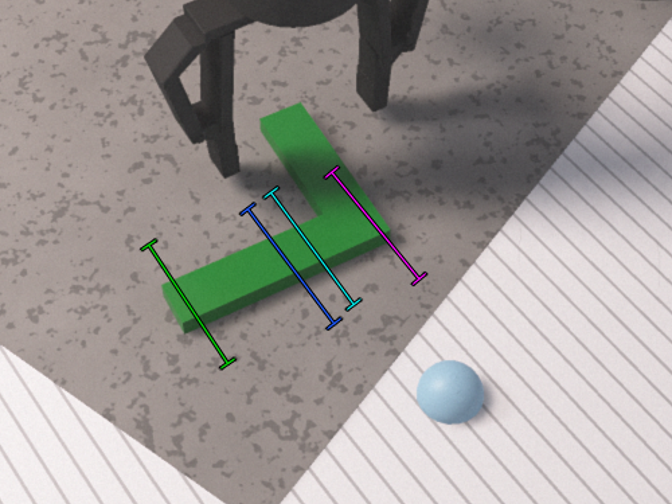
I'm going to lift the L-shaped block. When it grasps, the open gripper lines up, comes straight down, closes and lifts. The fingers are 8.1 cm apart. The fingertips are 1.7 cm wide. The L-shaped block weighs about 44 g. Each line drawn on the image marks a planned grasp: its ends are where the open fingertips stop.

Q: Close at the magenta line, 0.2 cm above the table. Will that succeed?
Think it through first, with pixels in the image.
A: Open fingertips: [331, 172] and [419, 278]
Way in: a finger hits the L-shaped block at [340, 158].
Answer: No.
